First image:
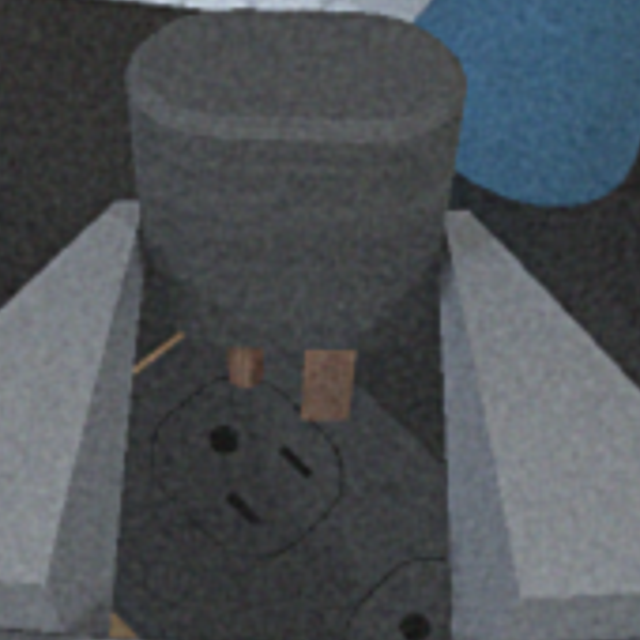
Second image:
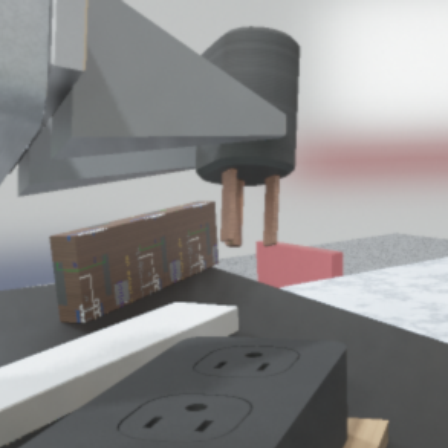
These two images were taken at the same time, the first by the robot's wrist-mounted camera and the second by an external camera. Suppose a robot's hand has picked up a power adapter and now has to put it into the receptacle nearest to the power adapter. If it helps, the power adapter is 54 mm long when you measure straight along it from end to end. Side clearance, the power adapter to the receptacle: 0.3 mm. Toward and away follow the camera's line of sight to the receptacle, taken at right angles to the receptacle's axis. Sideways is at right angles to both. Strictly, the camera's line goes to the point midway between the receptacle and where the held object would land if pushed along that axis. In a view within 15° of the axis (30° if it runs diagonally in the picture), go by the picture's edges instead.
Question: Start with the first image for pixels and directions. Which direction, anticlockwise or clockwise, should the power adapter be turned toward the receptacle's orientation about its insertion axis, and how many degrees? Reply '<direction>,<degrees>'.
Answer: clockwise,42

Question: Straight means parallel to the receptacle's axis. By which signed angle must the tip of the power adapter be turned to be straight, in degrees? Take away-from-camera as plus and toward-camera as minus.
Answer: +6°

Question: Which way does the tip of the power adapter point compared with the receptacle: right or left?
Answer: Right
